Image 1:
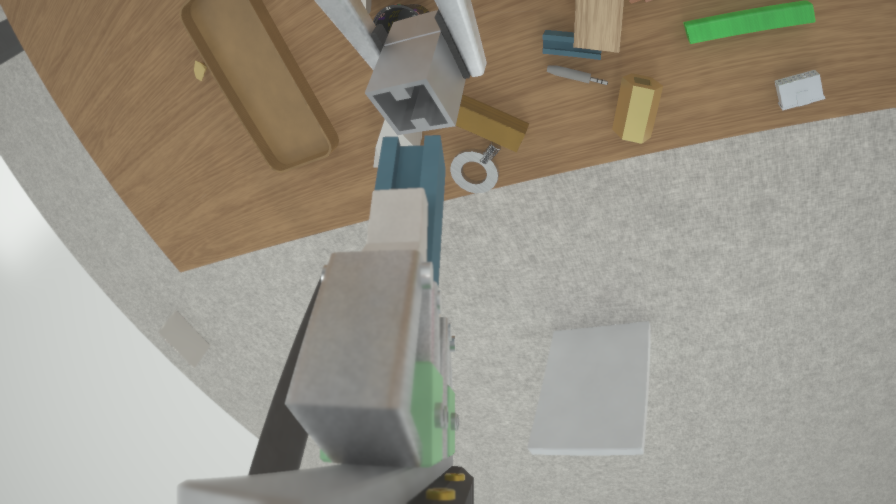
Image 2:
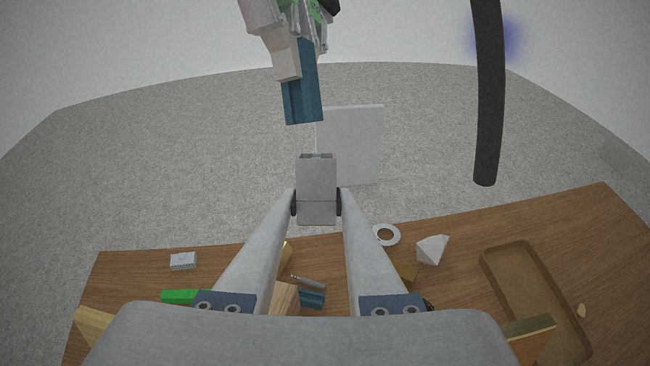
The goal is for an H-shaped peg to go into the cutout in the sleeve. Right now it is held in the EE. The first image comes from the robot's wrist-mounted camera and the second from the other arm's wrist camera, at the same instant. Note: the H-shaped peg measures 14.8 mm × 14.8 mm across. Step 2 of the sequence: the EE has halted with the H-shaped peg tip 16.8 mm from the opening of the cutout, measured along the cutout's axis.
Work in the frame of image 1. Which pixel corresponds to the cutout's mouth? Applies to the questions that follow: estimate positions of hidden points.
[410, 109]
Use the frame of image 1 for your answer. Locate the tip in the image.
[415, 152]
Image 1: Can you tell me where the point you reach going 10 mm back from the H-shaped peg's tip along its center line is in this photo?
[412, 183]
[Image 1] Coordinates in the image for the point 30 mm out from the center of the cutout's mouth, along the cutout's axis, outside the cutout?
[385, 195]
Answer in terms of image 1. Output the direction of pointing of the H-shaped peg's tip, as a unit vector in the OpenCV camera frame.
[0.05, -0.90, 0.43]
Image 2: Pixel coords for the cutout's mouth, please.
[316, 155]
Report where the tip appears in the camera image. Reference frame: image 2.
[305, 123]
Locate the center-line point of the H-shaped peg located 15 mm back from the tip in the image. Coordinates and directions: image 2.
[301, 94]
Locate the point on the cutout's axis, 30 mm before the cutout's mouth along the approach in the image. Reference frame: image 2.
[316, 97]
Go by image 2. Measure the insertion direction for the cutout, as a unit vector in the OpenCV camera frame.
[0.00, 0.97, 0.23]
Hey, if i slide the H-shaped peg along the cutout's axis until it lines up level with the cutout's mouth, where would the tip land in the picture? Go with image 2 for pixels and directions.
[305, 155]
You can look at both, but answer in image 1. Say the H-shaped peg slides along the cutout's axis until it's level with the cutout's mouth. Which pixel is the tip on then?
[427, 106]
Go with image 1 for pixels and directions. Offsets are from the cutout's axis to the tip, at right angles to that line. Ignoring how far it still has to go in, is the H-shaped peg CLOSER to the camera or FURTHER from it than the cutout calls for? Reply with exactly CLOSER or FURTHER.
CLOSER
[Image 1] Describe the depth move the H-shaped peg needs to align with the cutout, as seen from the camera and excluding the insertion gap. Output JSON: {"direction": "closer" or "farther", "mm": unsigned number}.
{"direction": "farther", "mm": 3}
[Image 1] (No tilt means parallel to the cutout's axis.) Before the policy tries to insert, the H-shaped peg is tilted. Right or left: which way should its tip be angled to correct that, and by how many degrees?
Right, 7 degrees
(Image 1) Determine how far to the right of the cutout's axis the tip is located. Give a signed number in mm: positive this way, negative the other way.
5
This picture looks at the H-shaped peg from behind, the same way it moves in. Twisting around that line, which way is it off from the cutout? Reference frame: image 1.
Clockwise.
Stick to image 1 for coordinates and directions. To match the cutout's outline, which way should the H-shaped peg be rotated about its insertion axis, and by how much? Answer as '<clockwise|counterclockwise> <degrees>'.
counterclockwise 19
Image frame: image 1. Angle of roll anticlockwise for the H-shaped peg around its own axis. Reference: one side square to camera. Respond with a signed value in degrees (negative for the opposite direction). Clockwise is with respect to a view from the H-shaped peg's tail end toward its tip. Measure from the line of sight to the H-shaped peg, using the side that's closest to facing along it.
12
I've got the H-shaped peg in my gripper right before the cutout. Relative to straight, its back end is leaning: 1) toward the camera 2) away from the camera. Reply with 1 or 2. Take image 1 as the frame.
1
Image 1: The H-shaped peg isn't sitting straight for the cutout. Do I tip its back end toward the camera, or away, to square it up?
Away
